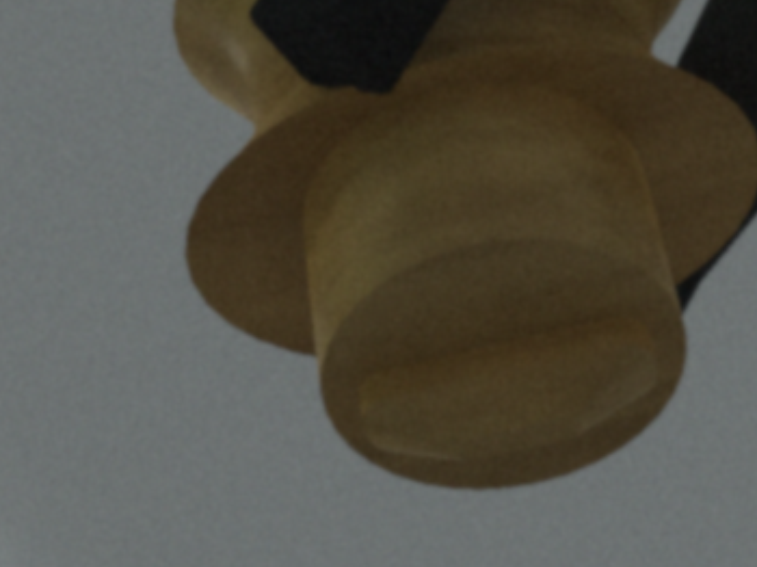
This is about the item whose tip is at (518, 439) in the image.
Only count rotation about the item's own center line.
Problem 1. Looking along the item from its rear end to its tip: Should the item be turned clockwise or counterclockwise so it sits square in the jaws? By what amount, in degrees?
20° clockwise
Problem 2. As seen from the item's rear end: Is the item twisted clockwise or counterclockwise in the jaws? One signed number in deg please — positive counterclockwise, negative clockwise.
20
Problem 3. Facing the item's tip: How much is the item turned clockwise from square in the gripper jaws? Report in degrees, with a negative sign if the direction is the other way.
20
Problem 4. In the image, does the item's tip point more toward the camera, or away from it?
Toward
